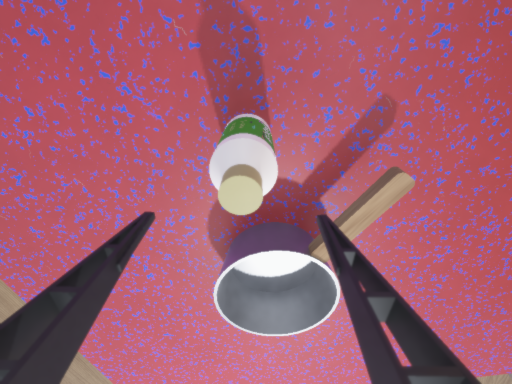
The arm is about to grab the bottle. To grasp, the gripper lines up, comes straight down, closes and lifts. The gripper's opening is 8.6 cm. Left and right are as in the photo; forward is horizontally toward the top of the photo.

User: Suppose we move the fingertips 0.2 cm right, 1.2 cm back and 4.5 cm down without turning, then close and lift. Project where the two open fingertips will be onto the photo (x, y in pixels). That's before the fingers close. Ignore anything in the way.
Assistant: (184, 194) and (304, 196)

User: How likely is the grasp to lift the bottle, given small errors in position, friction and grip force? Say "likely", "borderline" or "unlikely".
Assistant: unlikely
